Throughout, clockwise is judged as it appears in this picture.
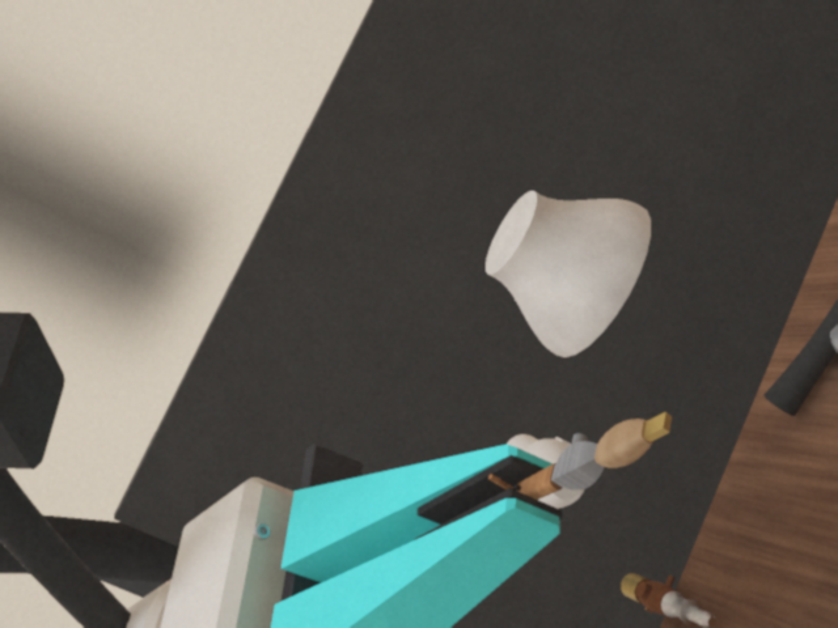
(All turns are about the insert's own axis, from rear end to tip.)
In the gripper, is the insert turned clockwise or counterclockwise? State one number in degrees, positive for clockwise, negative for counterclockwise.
11
